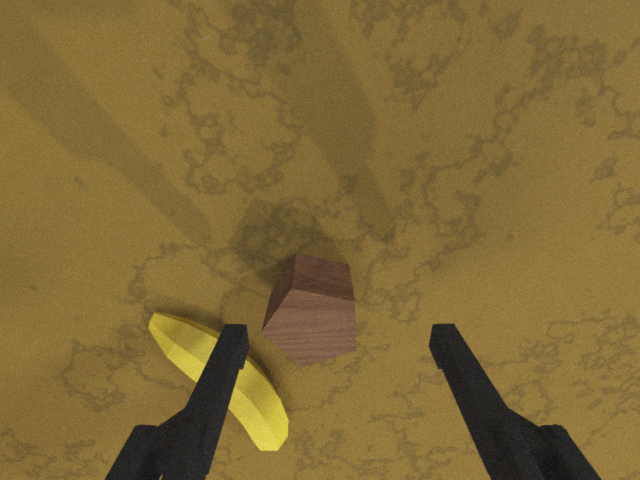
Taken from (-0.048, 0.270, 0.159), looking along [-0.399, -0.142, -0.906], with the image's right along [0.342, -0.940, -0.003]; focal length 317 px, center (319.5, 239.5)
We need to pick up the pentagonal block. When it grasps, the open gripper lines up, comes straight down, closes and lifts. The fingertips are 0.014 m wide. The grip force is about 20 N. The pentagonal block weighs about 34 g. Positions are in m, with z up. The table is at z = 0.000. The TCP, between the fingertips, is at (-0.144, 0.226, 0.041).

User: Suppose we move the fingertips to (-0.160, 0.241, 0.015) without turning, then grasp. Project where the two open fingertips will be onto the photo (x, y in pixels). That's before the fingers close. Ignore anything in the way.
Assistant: (224, 316) and (378, 316)

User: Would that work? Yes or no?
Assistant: Yes

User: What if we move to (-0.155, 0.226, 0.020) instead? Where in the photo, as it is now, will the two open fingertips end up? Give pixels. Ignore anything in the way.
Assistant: (251, 323) and (409, 323)

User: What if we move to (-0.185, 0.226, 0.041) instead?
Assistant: (228, 392) and (392, 392)

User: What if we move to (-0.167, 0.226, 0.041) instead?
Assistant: (236, 368) and (408, 367)

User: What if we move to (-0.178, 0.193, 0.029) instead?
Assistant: (294, 380) and (447, 379)
